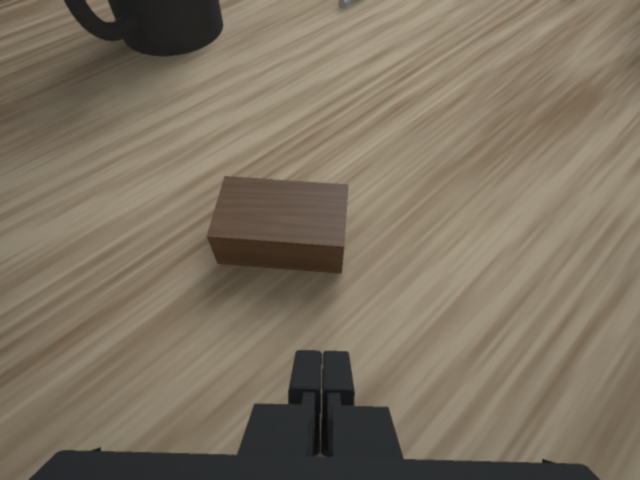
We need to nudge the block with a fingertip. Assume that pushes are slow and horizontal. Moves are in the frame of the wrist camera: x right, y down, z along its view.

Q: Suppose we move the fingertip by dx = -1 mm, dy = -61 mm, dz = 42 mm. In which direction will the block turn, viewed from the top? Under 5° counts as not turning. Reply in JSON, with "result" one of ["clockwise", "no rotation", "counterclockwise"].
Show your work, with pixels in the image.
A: The push goes from (321, 378) to (319, 208).
In the image, it goes mostly up.
The center of mass is at (282, 224).
The push's line passes right of the center of mass.
Pushing up, right of the center of mass, turns it counterclockwise.
Answer: {"result": "counterclockwise"}
